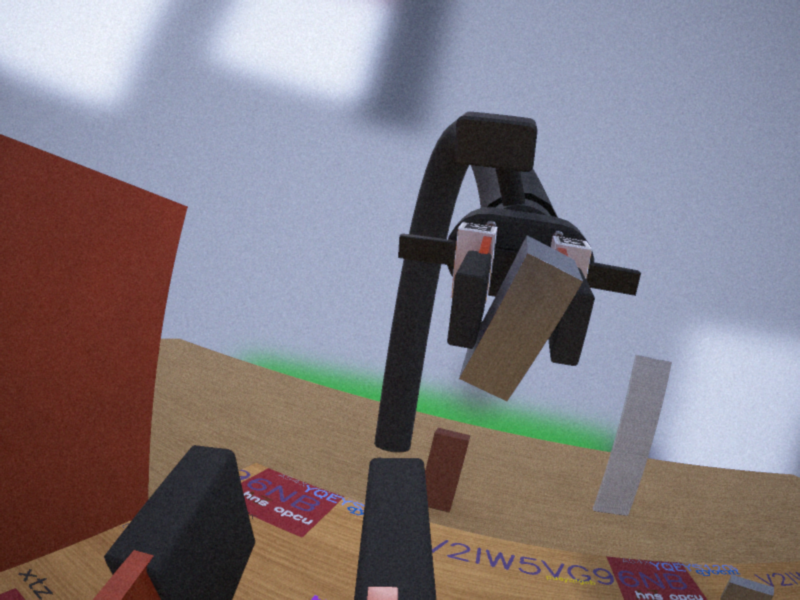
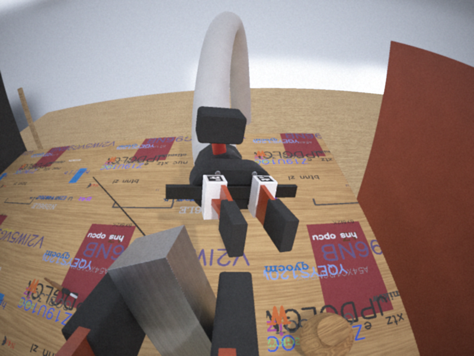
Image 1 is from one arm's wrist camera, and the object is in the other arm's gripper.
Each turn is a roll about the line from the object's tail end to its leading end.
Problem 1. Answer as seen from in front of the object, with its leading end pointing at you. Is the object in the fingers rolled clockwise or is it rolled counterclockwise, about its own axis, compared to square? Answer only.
clockwise
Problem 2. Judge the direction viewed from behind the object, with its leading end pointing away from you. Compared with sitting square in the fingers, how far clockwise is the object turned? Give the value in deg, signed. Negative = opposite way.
-18
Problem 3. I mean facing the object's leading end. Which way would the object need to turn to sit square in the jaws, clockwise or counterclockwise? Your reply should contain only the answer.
counterclockwise
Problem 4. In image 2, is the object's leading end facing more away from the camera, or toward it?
away
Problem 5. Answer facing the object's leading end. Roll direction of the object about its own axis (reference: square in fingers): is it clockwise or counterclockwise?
clockwise
